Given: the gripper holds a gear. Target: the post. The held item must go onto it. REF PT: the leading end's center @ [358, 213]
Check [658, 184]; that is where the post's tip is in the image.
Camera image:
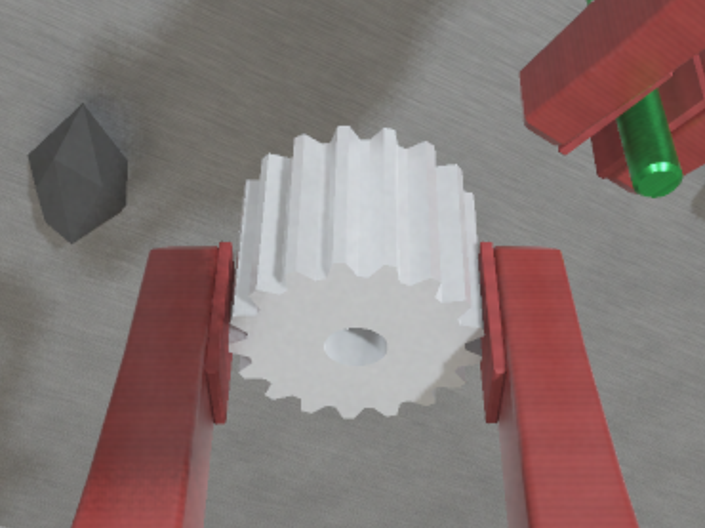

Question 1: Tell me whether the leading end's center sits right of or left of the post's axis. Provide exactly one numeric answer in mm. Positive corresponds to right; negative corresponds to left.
-30
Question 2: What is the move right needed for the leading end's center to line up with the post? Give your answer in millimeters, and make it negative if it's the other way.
30
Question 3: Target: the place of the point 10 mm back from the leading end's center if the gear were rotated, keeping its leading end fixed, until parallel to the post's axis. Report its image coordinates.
[361, 292]
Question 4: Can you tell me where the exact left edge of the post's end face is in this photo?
[638, 187]
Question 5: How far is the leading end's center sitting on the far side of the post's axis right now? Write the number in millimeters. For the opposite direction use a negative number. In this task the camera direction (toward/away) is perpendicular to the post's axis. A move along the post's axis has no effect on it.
-6
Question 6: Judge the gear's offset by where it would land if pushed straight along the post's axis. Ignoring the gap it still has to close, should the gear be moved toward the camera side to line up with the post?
No
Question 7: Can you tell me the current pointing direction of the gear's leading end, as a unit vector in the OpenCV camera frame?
[0.00, -0.77, 0.64]
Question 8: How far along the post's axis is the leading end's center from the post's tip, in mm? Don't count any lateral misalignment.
3 mm
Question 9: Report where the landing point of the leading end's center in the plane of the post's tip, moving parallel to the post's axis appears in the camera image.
[357, 191]
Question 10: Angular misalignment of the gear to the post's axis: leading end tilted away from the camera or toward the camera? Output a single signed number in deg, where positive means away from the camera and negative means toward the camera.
2.0
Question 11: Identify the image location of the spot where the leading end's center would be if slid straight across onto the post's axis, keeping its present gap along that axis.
[664, 205]
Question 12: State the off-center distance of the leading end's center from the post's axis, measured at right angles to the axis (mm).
31
